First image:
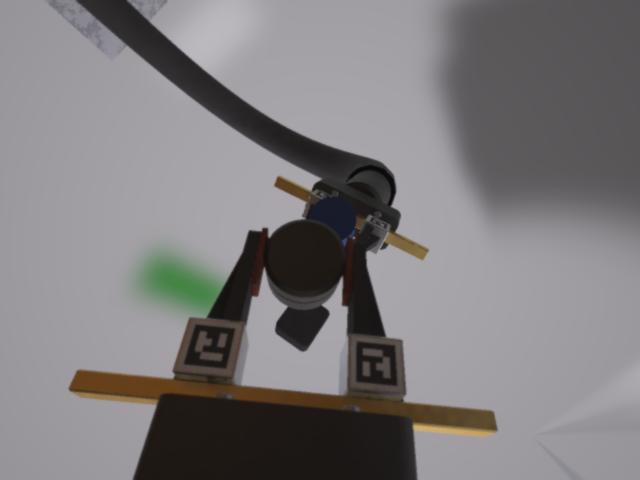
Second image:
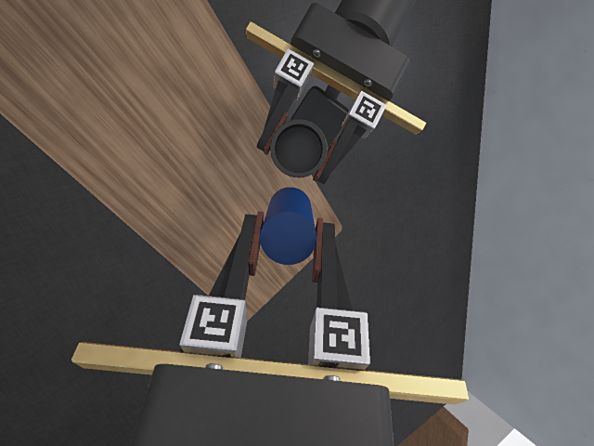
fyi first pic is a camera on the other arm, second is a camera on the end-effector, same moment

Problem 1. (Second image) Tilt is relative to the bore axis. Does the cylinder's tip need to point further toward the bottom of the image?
Yes
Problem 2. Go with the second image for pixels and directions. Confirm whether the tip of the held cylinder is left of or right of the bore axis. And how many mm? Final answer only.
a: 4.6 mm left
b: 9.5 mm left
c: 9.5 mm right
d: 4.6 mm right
a
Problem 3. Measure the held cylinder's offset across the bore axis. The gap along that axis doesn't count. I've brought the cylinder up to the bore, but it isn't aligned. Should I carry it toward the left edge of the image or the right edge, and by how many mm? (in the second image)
The right edge, 4.6 mm
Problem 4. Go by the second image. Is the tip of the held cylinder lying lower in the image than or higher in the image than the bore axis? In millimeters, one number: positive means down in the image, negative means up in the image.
31.1
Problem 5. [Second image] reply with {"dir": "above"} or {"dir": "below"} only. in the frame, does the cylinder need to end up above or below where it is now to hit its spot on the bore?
{"dir": "above"}
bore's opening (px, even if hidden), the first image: (303, 274)
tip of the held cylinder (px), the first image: (332, 219)
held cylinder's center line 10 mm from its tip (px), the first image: (332, 225)
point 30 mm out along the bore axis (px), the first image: (301, 291)
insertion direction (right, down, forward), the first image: [0.08, -0.38, -0.92]
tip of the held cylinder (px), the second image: (290, 207)
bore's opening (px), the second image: (298, 148)
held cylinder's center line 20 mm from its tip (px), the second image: (289, 218)
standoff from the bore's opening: 4.5 mm
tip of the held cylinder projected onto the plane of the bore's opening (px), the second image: (290, 207)
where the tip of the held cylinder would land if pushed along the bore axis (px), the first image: (333, 214)
